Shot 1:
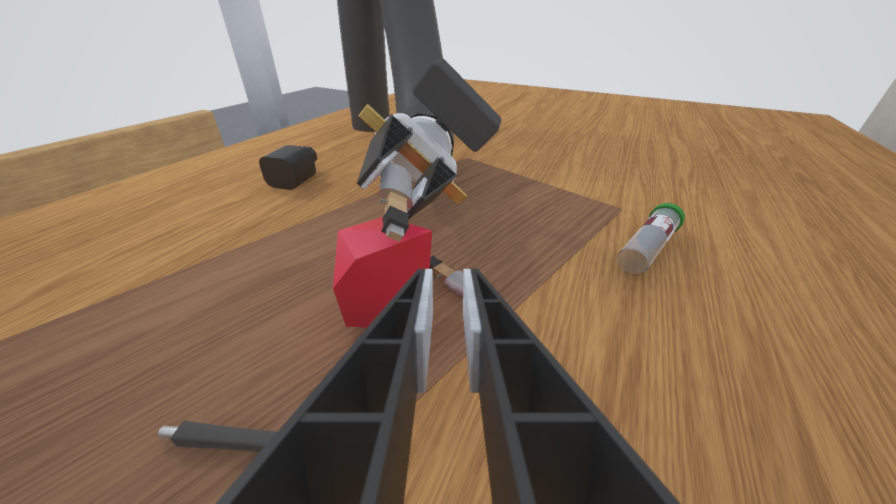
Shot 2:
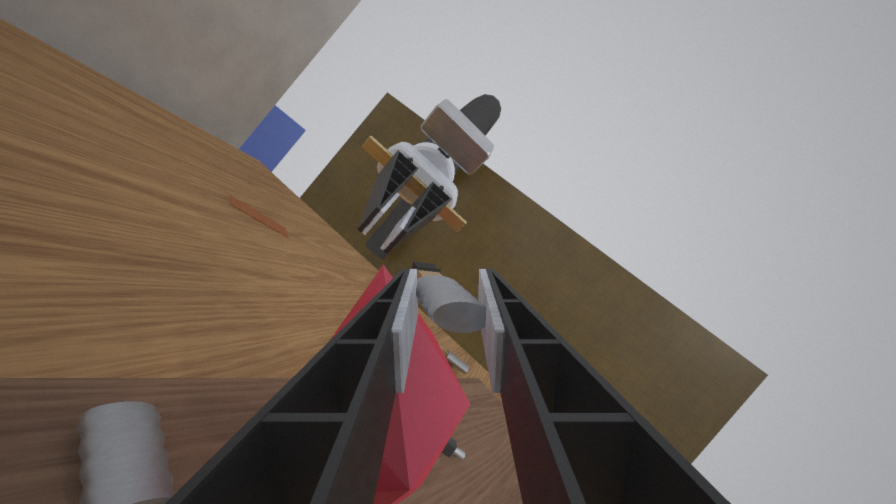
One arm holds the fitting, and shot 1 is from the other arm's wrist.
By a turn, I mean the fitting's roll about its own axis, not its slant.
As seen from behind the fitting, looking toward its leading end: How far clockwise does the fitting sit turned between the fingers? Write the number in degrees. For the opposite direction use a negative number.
10
